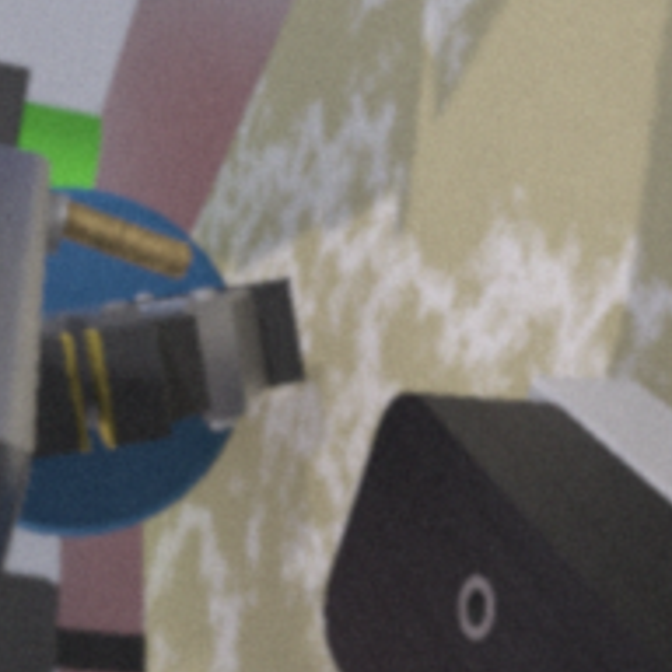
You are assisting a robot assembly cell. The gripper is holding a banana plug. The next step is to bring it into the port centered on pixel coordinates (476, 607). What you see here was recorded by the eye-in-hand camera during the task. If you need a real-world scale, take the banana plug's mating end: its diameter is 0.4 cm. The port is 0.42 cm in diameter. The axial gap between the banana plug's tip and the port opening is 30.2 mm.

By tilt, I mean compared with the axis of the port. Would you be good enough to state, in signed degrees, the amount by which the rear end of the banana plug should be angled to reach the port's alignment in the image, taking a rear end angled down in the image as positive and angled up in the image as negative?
+10°
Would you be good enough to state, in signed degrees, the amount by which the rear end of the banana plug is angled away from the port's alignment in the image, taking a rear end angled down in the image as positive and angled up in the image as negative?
-10°
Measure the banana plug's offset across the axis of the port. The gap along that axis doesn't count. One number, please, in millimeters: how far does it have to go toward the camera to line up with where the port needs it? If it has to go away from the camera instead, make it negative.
+14.0 mm
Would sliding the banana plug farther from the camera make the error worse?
Yes
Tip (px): (186, 263)
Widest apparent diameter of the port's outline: 40 px
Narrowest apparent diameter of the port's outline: 21 px
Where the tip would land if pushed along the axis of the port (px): (438, 299)
